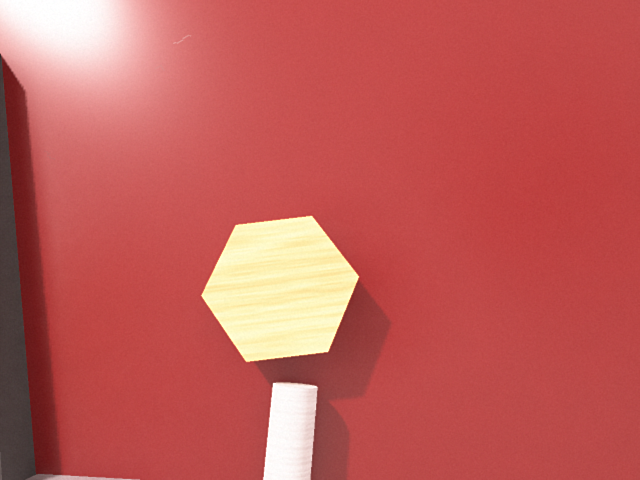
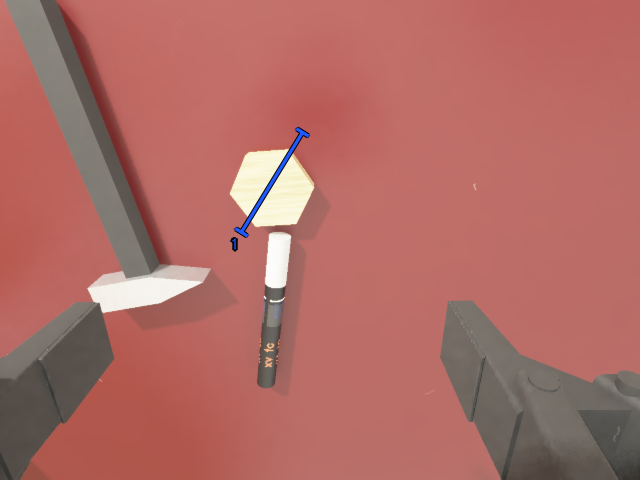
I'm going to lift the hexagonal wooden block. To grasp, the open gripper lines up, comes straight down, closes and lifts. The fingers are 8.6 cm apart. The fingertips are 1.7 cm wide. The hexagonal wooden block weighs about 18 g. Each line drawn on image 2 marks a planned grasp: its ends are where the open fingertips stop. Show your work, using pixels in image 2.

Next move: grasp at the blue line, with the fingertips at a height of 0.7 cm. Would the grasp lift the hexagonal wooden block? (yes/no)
Open fingertips: (241, 232) and (302, 132)
Way in: clear.
The fingers overlap it by 0.6 cm from their tips.
Width at the pads: 5.8 cm
Once gripped, the pads press on it head-on.
Weight: about 18 g
Center of mass: (272, 188), 0.3 cm horizontally from the middle of where it's gripped
The pads can hold that.
Answer: yes
